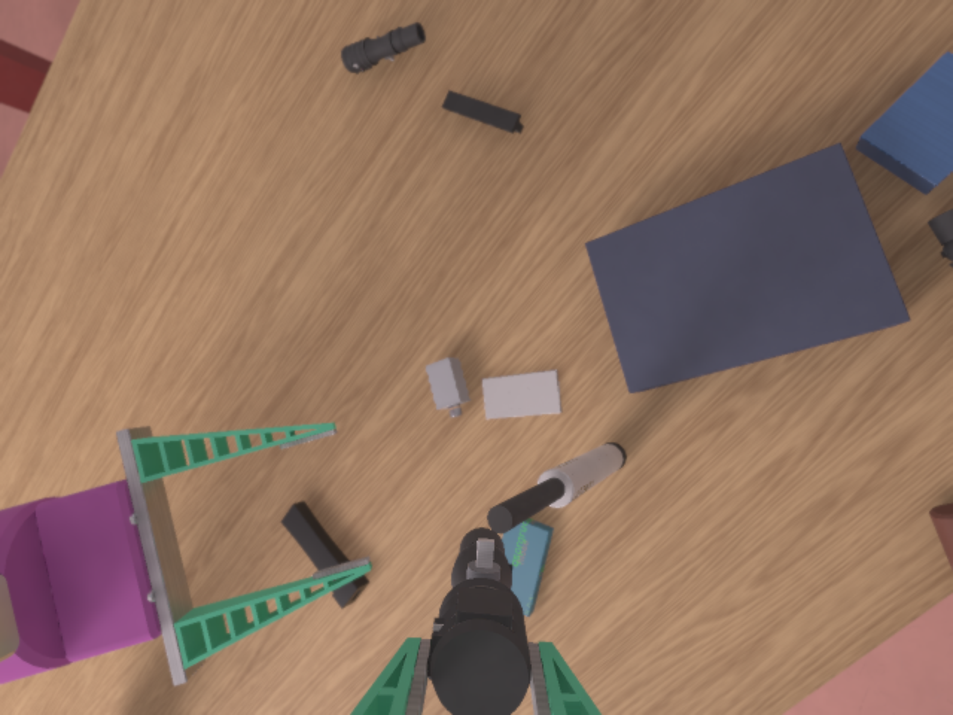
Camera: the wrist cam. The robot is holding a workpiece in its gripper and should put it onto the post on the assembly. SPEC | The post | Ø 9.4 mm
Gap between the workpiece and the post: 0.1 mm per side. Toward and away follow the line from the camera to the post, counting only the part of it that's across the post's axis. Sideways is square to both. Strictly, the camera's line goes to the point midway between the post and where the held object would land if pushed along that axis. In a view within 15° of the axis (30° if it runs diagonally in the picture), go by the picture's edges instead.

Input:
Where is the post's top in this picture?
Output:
(499, 519)
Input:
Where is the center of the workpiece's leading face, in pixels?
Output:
(482, 549)
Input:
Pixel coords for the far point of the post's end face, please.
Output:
(489, 525)
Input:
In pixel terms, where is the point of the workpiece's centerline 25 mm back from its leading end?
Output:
(481, 584)
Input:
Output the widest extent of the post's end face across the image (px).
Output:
29 px
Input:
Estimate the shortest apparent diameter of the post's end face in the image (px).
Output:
24 px
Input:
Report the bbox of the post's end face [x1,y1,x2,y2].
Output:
[487, 505, 512, 533]
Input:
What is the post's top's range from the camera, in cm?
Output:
19.5 cm
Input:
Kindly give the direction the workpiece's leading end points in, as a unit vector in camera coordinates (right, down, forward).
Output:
[0.03, 0.00, 1.00]
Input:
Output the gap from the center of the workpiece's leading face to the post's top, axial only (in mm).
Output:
17.5 mm
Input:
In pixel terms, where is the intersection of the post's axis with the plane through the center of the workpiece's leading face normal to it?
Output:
(476, 532)
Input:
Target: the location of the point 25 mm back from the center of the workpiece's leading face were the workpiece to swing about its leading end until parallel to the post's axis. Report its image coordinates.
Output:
(440, 575)
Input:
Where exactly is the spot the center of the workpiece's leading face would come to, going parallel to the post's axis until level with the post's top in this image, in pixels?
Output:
(504, 534)
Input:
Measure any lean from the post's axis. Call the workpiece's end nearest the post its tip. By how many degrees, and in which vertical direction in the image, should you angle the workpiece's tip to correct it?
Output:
16.4° down
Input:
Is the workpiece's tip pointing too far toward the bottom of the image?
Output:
No
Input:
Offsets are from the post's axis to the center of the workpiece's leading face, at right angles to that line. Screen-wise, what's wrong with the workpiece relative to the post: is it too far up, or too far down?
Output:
It's too far down on the screen.
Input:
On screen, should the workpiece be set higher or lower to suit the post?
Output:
higher
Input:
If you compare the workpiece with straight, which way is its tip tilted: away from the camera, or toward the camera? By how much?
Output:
Away from the camera, 20.6 degrees
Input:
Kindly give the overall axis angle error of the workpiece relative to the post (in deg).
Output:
26.1°
